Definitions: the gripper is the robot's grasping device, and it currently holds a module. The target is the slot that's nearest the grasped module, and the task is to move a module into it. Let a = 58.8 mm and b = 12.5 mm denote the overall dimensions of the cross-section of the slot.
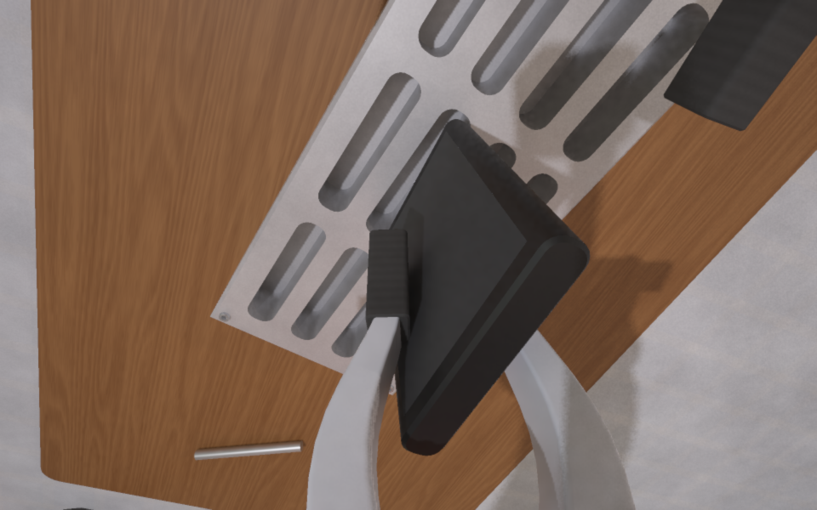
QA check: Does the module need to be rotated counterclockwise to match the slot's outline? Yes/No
No
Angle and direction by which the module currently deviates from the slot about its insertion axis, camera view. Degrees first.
6.1° counterclockwise
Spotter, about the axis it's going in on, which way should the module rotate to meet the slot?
Clockwise
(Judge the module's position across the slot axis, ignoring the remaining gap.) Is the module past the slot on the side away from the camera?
Yes
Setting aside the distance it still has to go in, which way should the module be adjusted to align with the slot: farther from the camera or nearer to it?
Nearer
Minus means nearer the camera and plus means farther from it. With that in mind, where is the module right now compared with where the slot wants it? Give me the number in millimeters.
+2 mm
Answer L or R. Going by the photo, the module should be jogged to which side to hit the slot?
L
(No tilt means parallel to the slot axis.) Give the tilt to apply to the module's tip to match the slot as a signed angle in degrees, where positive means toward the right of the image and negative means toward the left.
+4.8°
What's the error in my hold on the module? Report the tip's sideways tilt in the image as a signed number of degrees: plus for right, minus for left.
-4.8°
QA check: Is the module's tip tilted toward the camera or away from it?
The tip is tilted 3.2° away from the camera.
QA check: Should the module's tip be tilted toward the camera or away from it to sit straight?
The tip should be tilted 3.2° toward the camera.
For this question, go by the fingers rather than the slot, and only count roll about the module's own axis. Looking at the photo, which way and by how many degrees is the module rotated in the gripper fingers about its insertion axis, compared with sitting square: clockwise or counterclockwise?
clockwise, 29.1°
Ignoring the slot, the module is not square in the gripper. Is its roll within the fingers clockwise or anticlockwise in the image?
Clockwise
